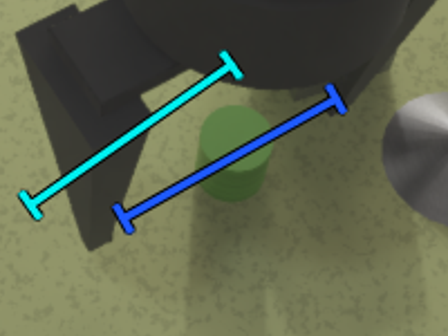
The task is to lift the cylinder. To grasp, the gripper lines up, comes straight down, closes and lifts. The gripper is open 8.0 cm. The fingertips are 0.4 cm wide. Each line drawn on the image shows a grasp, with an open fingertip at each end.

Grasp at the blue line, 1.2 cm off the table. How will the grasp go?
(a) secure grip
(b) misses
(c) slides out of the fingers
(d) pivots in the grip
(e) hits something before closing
a
